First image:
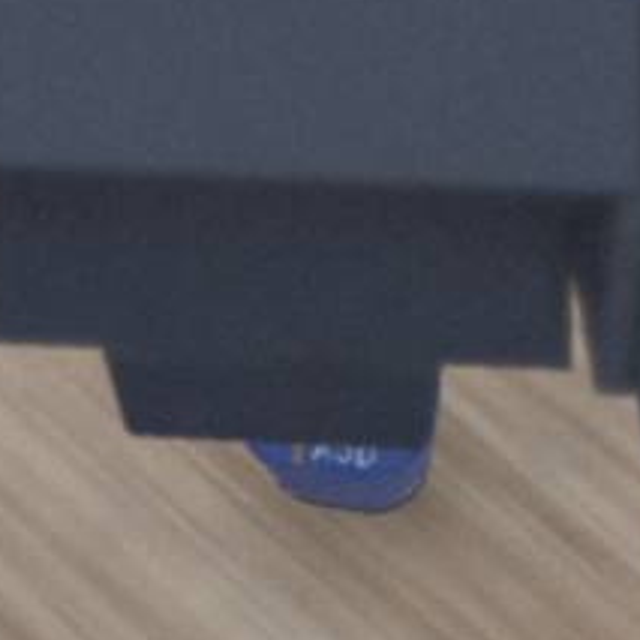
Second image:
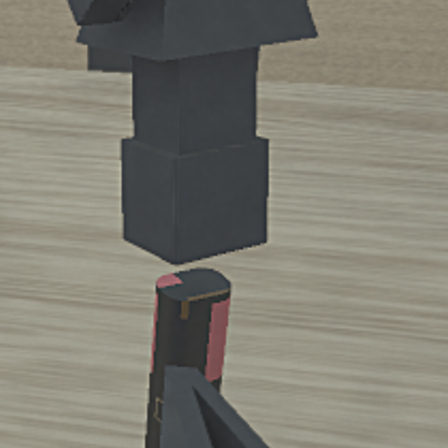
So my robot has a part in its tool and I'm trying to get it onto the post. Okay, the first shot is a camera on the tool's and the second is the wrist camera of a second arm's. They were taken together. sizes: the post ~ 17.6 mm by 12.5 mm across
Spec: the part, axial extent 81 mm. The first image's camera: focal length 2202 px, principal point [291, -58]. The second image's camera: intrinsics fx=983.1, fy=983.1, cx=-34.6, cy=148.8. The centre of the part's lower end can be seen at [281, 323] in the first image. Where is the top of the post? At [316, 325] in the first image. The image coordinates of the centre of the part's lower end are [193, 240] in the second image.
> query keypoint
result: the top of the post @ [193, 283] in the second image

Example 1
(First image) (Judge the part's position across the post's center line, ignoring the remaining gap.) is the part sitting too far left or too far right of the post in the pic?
too far left

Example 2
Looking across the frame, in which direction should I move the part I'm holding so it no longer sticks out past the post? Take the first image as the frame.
To the right.

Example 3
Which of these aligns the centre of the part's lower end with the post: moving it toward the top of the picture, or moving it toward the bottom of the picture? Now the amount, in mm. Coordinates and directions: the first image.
up, 1.6 mm

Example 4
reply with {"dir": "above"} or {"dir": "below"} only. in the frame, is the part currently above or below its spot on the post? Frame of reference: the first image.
{"dir": "below"}

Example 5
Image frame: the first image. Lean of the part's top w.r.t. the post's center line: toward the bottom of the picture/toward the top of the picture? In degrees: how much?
up, 9°

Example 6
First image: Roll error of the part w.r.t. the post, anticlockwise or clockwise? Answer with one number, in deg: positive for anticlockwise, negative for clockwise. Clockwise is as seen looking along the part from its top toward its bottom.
+6

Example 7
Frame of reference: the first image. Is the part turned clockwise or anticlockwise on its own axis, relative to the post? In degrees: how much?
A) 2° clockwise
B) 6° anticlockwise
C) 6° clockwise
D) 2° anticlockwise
B

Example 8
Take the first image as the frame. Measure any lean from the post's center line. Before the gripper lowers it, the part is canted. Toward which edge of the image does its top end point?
Right

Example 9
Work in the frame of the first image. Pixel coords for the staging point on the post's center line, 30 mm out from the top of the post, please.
[303, 278]

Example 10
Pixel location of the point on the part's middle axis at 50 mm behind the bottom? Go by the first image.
[273, 111]

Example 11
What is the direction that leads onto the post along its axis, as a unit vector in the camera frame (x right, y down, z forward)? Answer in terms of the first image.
[0.05, 0.29, 0.95]

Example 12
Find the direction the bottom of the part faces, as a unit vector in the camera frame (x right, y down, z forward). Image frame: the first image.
[0.01, 0.45, 0.90]

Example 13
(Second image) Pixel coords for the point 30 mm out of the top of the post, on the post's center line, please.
[203, 172]

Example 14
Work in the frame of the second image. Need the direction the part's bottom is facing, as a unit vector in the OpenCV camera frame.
[0.06, 0.97, 0.26]

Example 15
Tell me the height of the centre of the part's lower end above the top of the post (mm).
13.5 mm

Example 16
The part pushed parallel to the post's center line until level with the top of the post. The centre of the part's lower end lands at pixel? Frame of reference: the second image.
[189, 289]

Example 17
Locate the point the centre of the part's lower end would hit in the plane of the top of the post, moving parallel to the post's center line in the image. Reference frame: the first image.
[288, 342]

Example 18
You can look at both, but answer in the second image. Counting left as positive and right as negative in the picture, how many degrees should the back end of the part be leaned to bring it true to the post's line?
-5°

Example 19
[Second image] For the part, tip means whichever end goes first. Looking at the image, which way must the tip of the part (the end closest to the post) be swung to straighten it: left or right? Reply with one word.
left
